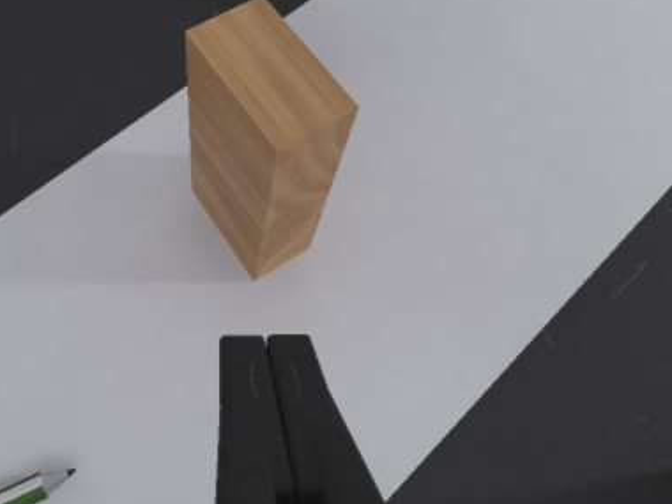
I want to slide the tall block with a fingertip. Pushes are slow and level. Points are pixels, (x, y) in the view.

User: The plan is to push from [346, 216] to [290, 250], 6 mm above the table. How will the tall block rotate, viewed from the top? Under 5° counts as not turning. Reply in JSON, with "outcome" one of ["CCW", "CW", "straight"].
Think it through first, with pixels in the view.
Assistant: In the view, it goes mostly left.
The center of mass is at [257, 157]. Projected to the push's height, it's at [250, 213].
The push's line passes below the center of mass.
Pushing left, below the center of mass, turns it clockwise.
Answer: {"outcome": "CW"}
